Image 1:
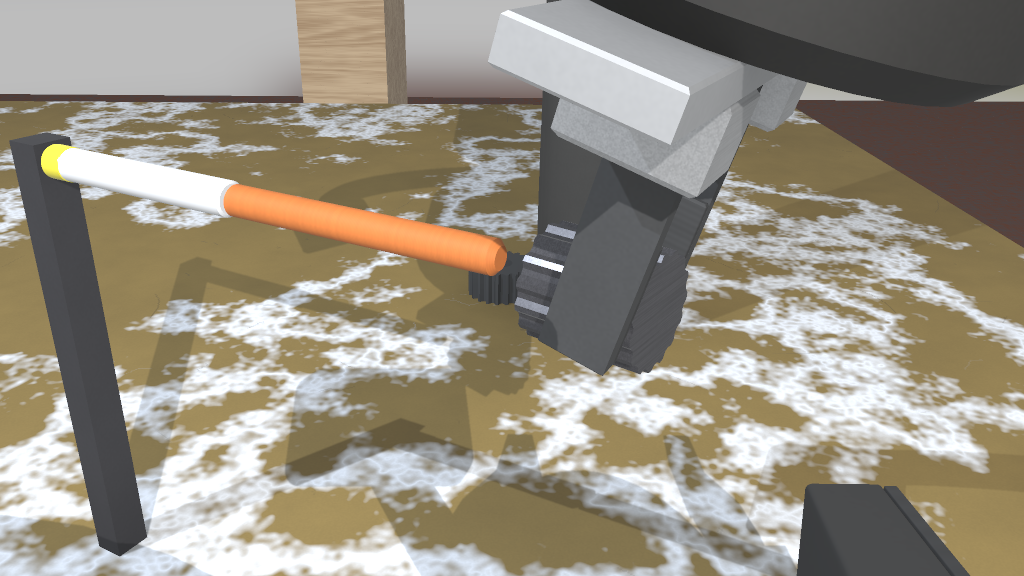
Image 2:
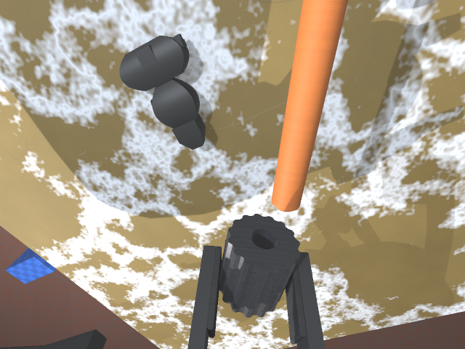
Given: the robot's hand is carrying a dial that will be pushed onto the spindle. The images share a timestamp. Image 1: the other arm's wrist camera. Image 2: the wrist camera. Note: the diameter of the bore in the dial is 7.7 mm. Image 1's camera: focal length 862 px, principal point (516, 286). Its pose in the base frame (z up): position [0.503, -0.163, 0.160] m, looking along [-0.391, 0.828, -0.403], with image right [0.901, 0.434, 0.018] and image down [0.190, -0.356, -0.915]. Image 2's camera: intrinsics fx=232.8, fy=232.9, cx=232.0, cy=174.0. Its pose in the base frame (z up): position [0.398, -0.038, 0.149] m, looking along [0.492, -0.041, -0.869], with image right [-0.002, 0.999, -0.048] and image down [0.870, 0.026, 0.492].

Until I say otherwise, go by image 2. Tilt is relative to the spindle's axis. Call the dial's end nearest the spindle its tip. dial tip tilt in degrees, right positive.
7
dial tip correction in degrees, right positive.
-7
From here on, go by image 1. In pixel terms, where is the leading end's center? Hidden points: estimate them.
(548, 278)
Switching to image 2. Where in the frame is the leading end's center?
(264, 238)
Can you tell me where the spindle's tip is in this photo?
(284, 206)
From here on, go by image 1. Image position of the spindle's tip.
(500, 258)
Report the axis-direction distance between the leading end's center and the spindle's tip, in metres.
0.012 m
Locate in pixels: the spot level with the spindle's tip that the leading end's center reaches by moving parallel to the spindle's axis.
(490, 265)
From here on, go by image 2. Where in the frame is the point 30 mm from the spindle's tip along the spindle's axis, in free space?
(270, 279)
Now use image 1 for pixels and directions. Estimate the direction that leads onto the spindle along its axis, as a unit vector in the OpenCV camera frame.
[-0.88, -0.21, 0.43]
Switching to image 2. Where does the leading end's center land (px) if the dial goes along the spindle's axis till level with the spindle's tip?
(269, 205)
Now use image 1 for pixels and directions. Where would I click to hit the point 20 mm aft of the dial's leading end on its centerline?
(647, 309)
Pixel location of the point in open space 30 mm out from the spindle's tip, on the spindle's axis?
(649, 291)
